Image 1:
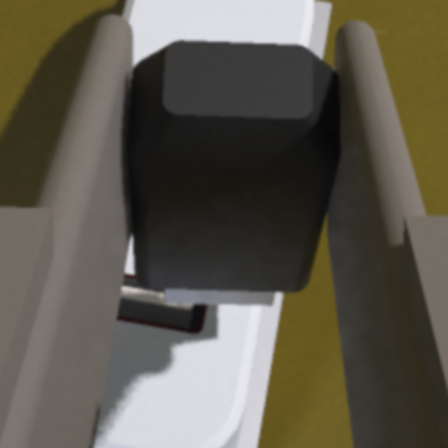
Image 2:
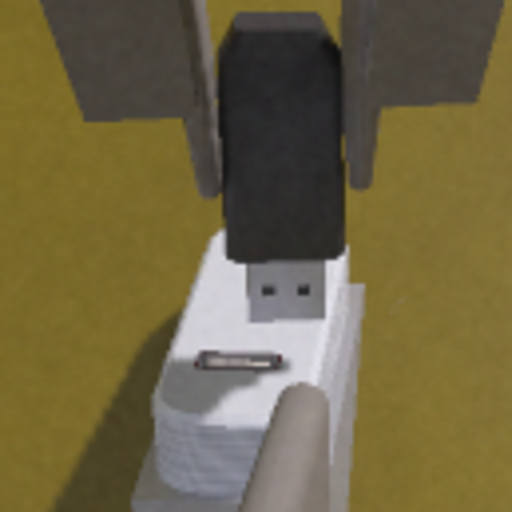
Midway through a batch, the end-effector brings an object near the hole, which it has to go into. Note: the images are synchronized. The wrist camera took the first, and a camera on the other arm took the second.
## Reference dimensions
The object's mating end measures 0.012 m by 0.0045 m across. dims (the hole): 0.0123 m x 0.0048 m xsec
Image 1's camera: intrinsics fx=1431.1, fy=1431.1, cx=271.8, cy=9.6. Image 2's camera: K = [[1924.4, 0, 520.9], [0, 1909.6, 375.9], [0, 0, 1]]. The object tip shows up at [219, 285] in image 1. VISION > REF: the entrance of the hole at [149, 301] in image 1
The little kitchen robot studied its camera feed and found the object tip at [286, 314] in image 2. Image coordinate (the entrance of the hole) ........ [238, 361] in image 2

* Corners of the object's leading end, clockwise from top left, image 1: [165, 264], [273, 267], [273, 306], [163, 303]
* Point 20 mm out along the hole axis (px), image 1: [148, 228]
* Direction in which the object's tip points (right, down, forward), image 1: [-0.06, 0.51, 0.86]
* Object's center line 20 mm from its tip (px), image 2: [283, 200]
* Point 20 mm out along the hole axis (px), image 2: [233, 247]
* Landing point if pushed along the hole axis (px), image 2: [288, 363]
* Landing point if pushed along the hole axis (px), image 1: [216, 315]
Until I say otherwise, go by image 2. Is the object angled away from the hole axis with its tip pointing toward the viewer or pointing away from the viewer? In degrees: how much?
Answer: 3 deg away
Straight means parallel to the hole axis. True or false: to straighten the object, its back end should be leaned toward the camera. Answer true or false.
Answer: false
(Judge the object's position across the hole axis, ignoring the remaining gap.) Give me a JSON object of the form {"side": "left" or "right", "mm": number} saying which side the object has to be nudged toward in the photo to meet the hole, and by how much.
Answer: {"side": "left", "mm": 8}
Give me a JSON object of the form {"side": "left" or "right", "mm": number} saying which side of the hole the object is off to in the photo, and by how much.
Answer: {"side": "right", "mm": 8}
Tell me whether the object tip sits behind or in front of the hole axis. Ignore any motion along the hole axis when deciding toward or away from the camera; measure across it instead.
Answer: In front
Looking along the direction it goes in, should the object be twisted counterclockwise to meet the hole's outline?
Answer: No.
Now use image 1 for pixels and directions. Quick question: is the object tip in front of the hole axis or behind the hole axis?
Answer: In front
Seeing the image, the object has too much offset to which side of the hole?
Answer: The right
